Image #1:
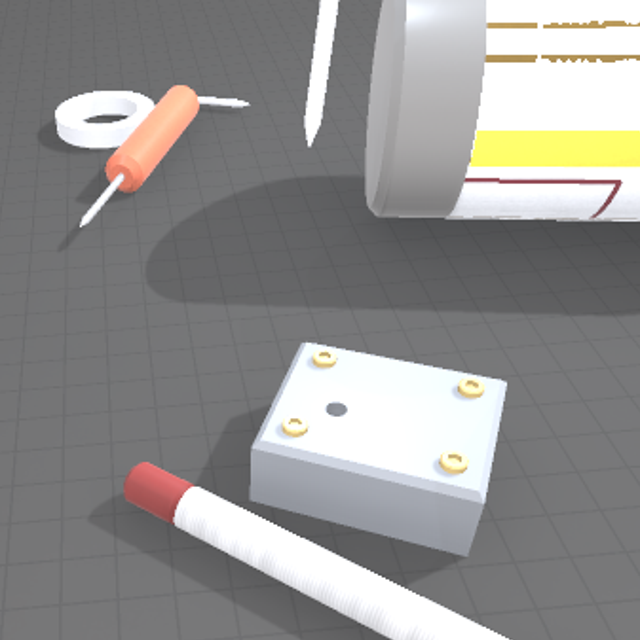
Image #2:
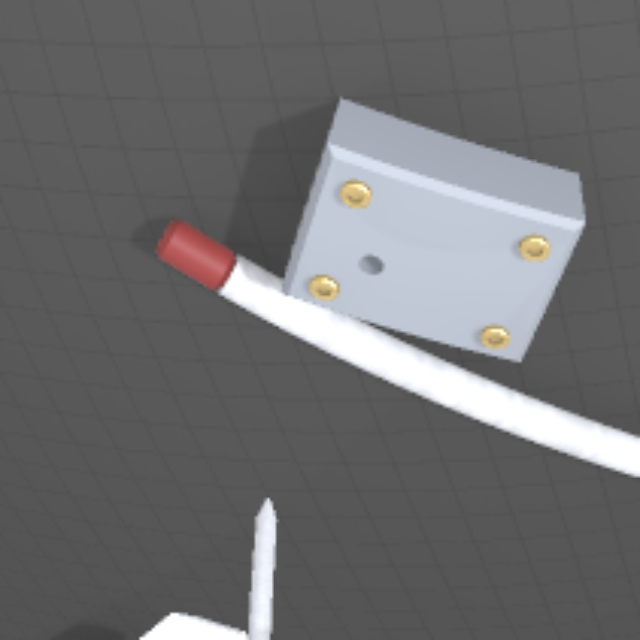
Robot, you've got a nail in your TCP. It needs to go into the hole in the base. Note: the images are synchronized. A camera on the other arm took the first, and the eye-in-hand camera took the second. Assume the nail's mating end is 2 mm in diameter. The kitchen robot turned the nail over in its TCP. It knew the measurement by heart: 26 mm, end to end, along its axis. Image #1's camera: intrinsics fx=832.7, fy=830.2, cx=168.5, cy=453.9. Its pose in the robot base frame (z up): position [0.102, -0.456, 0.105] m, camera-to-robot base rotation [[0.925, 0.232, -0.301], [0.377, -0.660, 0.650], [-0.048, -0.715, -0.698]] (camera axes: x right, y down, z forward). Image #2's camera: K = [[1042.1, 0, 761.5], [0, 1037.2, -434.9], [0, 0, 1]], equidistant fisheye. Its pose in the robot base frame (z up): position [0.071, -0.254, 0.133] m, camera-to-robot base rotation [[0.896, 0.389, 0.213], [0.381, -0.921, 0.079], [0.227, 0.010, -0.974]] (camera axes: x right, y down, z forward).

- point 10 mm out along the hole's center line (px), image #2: [364, 310]
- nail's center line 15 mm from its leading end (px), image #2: [260, 607]
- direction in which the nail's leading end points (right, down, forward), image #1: [-0.02, 0.71, 0.70]
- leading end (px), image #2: [268, 498]
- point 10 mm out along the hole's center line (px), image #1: [342, 361]
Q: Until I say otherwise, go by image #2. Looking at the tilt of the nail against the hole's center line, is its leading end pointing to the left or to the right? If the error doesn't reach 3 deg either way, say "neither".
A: left
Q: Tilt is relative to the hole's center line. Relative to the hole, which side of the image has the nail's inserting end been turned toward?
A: Left
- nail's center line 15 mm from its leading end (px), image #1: [327, 19]
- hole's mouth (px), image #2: [371, 265]
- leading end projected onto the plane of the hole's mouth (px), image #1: [290, 408]
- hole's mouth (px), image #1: [336, 409]
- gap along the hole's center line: 44.6 mm
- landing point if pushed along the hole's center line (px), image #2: [317, 260]
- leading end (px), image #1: [309, 146]
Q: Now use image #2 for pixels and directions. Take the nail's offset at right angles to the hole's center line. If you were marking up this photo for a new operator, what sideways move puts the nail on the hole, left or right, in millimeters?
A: Right, 7.3 mm
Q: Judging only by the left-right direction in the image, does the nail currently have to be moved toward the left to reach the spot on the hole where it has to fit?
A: No
